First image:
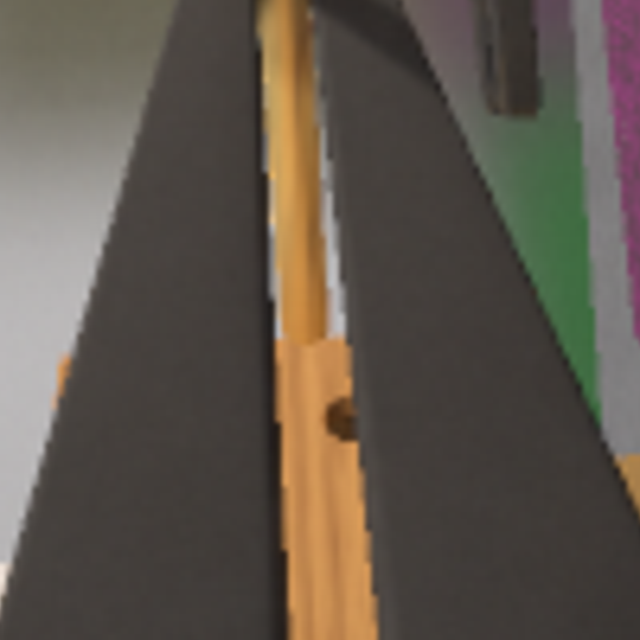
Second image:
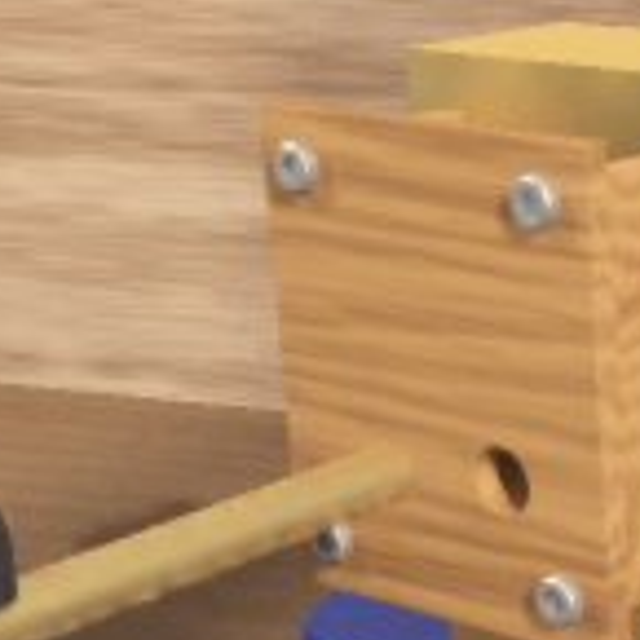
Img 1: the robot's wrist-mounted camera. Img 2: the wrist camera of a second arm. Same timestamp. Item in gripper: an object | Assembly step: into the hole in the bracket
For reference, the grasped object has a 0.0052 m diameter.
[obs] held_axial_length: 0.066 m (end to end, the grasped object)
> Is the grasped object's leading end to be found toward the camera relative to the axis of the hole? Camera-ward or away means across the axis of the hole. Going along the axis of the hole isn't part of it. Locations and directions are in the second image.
Yes
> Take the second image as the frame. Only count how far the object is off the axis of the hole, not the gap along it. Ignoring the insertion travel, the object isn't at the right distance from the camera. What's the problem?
It's too close to the camera.
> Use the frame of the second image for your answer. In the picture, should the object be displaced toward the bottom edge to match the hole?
Yes
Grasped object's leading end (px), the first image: (305, 327)
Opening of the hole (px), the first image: (355, 418)
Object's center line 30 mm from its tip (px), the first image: (289, 78)
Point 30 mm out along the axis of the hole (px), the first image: (340, 178)
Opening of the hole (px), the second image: (501, 482)
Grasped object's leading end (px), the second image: (394, 470)
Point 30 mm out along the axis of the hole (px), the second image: (240, 587)
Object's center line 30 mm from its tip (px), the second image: (99, 583)
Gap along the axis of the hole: 12.4 mm
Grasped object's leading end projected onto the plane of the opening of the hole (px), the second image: (495, 433)
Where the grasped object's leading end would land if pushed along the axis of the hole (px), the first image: (312, 423)
